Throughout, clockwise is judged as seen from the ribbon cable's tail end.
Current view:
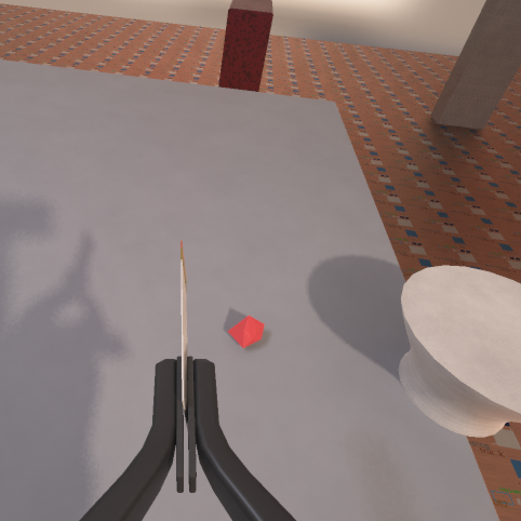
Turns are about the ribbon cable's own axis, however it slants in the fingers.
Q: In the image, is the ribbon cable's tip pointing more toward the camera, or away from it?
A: Away
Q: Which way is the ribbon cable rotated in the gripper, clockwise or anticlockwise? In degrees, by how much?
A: Anticlockwise, 5 deg
